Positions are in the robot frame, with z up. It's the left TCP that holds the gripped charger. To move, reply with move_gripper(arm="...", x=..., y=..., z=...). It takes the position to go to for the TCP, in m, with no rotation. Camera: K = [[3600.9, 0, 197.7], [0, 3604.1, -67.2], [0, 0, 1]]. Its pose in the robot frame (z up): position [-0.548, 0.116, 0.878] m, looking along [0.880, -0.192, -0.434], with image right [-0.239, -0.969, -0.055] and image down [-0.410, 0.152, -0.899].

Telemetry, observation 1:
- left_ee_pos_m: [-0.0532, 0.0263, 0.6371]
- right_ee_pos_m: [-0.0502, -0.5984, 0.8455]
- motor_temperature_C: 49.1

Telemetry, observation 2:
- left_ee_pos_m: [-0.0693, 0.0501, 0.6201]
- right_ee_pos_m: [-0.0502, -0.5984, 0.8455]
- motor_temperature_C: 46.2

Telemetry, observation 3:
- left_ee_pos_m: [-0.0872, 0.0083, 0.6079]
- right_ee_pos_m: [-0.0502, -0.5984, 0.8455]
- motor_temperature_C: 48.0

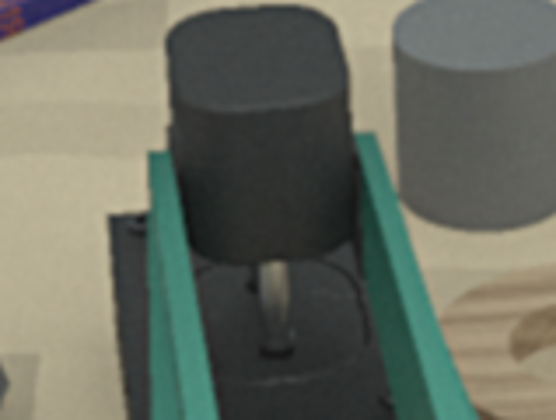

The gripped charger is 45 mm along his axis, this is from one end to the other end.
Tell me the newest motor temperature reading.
48.0 C
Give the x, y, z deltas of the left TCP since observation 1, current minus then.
[-0.0340, -0.0180, -0.0292]
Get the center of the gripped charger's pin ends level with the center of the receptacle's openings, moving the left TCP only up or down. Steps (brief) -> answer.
Now at [-0.0872, 0.0083, 0.6079]
Move by [0.0000, 0.0000, -0.0007]
x: -0.0872 + 0.0000 = -0.0872
y: 0.0083 + 0.0000 = 0.0083
z: 0.6079 - 0.0007 = 0.6072
Final answer: move_gripper(arm="left", x=-0.0872, y=0.0083, z=0.6072)
